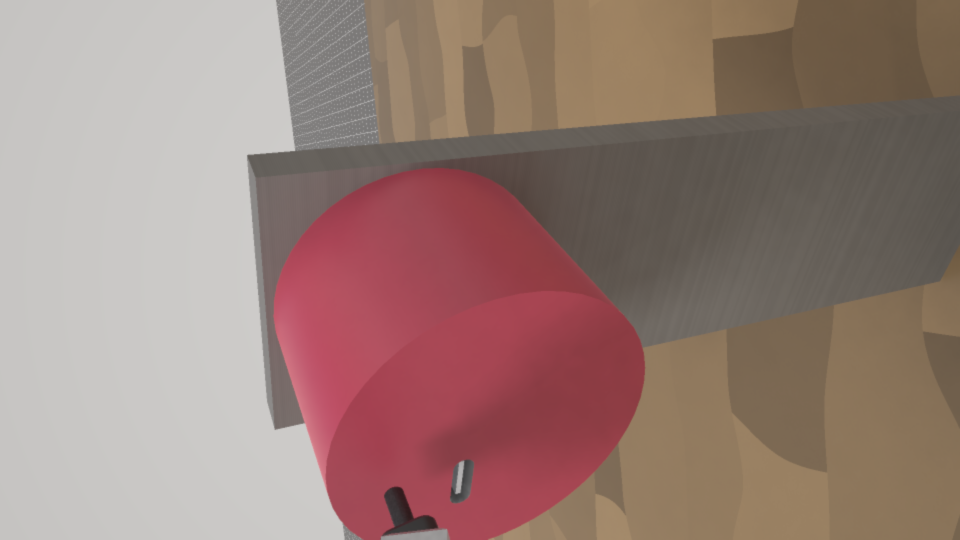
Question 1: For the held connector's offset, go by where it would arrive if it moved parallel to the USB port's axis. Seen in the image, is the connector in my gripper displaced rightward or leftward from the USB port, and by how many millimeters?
Leftward, 8.9 mm
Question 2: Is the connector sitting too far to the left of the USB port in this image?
Yes
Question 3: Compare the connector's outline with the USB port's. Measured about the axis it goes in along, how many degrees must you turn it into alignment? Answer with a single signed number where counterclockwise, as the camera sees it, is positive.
-15 degrees
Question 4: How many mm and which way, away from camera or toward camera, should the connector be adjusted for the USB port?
8.3 mm away from the camera.
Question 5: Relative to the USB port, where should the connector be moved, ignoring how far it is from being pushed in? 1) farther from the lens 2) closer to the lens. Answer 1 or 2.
1
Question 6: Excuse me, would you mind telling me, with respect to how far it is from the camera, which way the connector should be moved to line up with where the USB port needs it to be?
Farther from the camera
